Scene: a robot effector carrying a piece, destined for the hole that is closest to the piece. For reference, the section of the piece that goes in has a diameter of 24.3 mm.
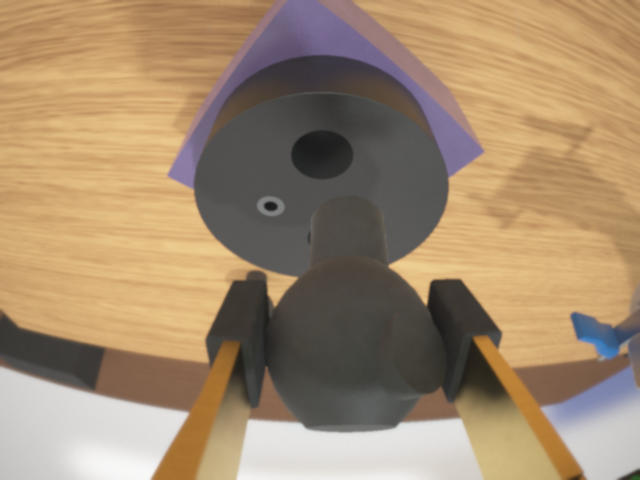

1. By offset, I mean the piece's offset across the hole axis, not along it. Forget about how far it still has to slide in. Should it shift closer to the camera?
Yes
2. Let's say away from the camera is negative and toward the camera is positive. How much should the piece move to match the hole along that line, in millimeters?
+3.1 mm
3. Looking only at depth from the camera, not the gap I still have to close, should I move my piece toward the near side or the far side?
Toward the near side.
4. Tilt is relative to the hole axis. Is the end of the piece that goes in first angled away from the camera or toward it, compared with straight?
toward
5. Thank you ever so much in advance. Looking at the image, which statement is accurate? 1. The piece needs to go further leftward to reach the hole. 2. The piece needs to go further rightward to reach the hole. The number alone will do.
1
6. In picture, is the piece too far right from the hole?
Yes
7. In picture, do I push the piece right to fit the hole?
No
